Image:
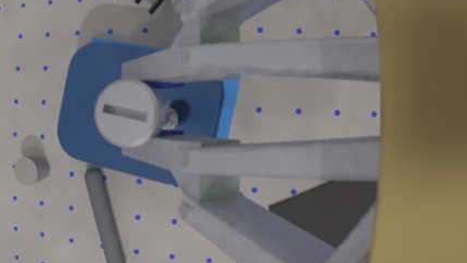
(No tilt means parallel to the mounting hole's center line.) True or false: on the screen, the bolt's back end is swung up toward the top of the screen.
True
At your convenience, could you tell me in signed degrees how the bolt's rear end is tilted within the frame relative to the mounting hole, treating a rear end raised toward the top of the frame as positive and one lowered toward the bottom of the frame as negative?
+2.3°
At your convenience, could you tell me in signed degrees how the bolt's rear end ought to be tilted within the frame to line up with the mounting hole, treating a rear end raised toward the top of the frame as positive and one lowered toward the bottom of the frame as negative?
-2.3°
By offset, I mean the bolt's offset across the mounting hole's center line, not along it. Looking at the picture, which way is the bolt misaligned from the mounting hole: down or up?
Down
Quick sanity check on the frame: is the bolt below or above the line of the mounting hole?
Below
